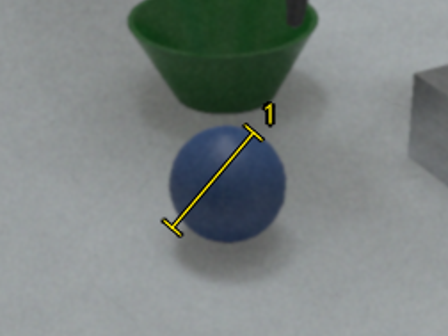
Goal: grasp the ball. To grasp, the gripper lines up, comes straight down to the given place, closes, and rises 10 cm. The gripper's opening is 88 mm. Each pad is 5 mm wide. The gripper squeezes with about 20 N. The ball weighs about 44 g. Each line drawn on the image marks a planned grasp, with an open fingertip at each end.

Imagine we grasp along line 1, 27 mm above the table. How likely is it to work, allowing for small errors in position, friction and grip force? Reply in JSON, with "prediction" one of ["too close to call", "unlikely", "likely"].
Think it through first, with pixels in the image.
Open fingertips: [172, 227] and [253, 132]
Way in: clear.
The fingers overlap it by 24 mm from their tips.
Width at the pads: 50 mm
Once gripped, the pads press on it about 20° from head-on.
Weight: about 44 g
Center of mass: [227, 184], 7 mm horizontally from the middle of where it's gripped
The pads can hold that.
Answer: {"prediction": "likely"}
